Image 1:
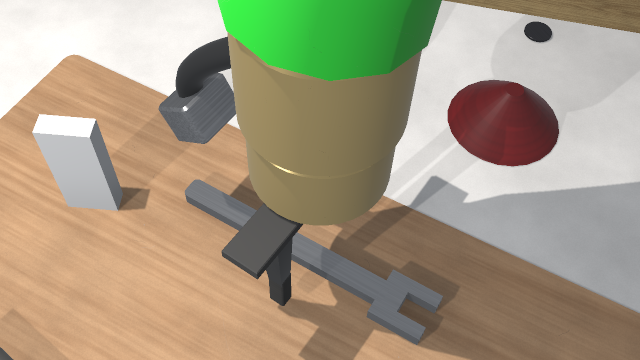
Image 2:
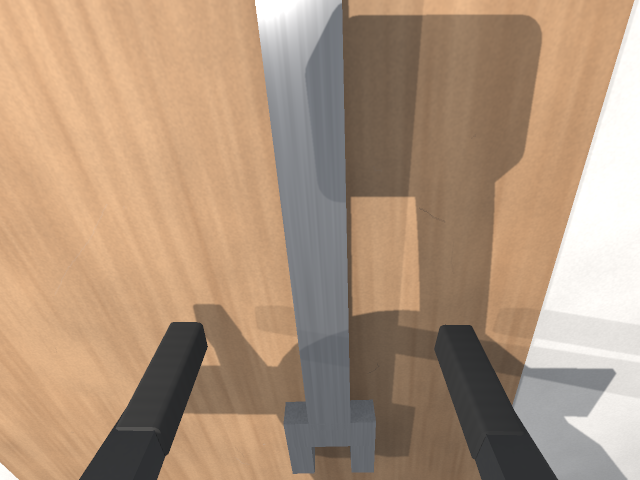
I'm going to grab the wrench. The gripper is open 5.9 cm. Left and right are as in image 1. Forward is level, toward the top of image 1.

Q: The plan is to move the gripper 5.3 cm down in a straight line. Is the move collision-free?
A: No.
